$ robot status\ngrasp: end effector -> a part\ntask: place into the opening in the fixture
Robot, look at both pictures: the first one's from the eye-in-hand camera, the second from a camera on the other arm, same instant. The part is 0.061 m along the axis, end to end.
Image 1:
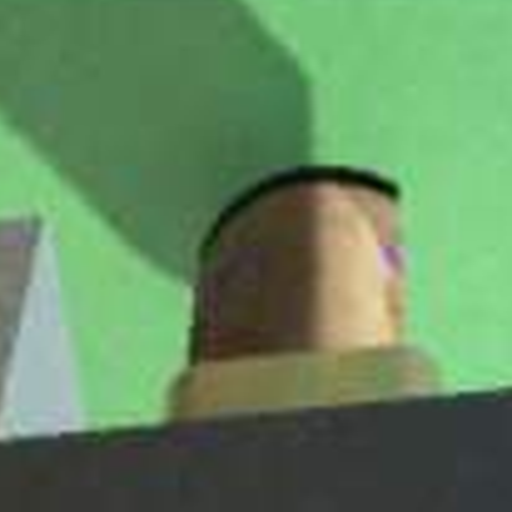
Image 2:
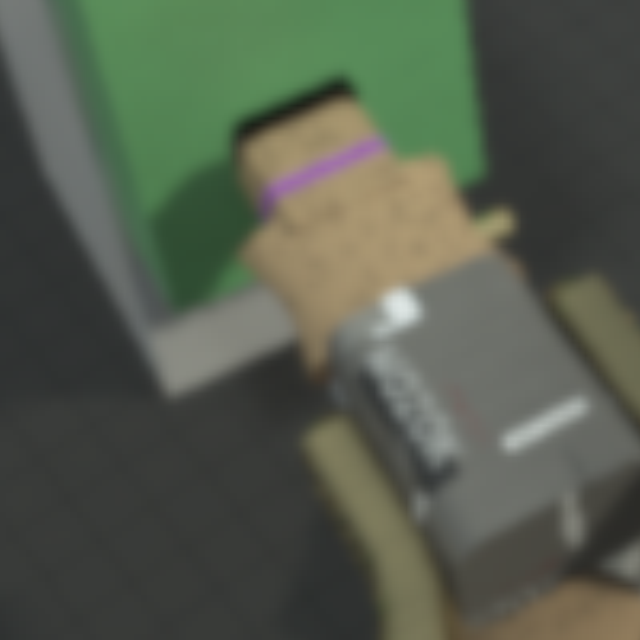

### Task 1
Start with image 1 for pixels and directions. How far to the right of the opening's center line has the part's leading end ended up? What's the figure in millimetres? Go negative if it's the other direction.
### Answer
0.0
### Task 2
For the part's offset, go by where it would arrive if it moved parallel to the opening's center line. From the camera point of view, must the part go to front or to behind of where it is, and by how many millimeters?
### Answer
To behind, 0.9 mm
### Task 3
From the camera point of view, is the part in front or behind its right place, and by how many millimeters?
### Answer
In front, 0.9 mm
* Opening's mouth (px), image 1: (325,286)
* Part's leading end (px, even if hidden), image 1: (325,300)
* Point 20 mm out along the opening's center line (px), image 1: (323,450)
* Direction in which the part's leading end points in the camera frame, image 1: [0.02, -0.56, 0.83]
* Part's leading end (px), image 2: (300,146)
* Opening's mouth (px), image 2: (294,124)
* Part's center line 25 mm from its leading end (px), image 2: (398,293)
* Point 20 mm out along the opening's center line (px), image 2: (370,238)
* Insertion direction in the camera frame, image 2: [-0.52, -0.62, 0.59]
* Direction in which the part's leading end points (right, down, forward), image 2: [-0.52, -0.62, 0.59]
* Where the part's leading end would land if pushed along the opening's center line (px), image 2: (287,126)
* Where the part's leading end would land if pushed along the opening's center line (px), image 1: (326,274)
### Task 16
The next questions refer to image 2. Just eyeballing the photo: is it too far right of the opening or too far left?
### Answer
It's too far left.
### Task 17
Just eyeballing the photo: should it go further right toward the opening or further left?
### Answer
It should go further right.
